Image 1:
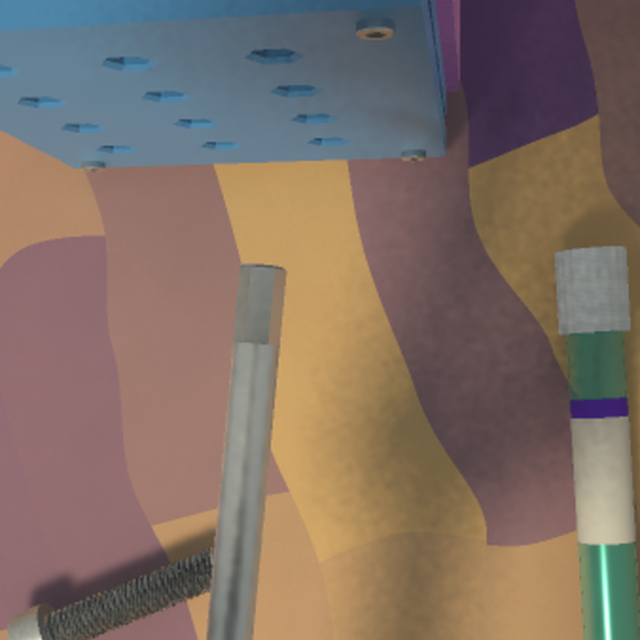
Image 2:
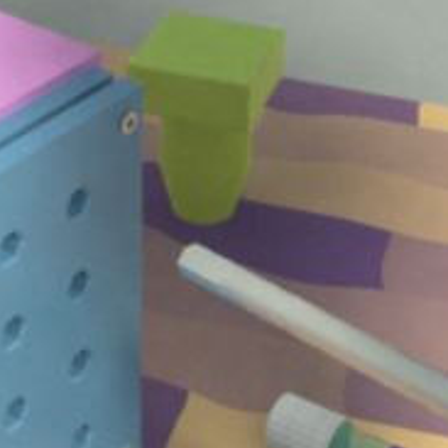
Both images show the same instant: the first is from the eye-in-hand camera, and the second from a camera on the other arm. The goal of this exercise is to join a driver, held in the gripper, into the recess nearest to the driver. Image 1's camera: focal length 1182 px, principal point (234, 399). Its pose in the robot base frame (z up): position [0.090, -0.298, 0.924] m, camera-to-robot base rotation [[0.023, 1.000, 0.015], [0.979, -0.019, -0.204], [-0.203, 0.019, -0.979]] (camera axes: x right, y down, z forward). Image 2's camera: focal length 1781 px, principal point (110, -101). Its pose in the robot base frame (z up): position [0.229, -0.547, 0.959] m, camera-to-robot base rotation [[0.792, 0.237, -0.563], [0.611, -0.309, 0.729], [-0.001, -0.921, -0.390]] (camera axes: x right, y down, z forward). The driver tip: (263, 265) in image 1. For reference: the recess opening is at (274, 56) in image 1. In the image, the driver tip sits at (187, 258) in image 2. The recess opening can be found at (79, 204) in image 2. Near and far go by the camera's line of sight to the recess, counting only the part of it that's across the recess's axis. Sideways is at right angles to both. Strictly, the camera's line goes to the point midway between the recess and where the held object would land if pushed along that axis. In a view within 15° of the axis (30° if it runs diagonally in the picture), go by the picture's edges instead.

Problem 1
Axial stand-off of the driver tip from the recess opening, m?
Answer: 0.0265 m
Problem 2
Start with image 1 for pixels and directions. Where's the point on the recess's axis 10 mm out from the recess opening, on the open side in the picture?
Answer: (273, 135)
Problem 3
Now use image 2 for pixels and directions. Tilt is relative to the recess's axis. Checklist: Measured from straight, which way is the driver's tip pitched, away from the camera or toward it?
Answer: The tip is pitched 4° away from the camera.
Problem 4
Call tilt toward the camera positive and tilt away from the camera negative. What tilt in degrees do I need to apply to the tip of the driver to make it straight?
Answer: +4°
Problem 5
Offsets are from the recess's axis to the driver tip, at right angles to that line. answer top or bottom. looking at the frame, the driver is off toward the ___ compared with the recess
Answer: bottom
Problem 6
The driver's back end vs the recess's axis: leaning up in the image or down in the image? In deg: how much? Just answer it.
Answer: 3° down
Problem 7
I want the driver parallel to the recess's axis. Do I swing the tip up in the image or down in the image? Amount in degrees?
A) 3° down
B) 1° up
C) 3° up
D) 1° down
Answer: A
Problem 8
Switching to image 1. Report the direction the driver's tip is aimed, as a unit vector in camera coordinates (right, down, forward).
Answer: [0.09, -1.00, -0.04]
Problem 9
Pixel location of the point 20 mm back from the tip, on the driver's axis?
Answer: (249, 421)
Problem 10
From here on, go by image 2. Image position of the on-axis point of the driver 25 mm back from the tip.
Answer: (295, 316)
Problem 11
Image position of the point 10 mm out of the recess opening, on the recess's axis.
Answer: (120, 222)
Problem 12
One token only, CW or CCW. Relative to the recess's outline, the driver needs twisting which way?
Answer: CCW
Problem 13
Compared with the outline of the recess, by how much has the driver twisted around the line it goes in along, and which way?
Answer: Clockwise, 10°.
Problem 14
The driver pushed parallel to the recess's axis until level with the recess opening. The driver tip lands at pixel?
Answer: (74, 207)
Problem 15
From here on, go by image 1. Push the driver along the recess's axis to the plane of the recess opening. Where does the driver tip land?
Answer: (264, 57)
